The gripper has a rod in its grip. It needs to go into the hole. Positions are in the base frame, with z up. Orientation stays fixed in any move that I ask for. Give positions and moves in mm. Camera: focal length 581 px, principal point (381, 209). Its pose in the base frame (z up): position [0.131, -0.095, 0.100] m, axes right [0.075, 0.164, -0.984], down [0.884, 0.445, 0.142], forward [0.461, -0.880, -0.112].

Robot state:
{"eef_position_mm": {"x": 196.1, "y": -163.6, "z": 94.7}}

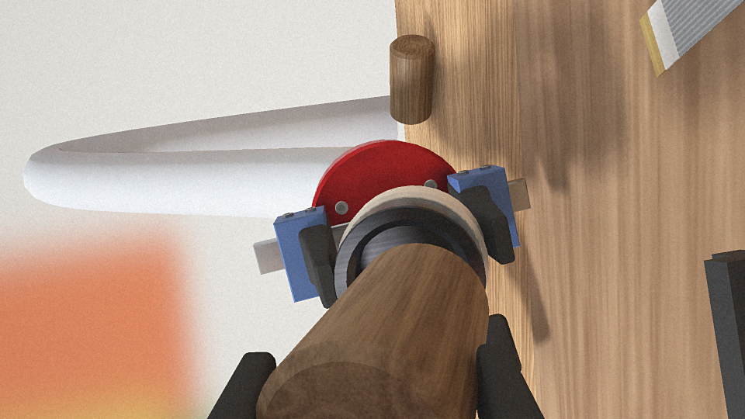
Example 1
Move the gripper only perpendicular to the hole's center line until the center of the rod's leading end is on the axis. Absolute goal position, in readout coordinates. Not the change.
{"x": 199.1, "y": -164.0, "z": 99.8}
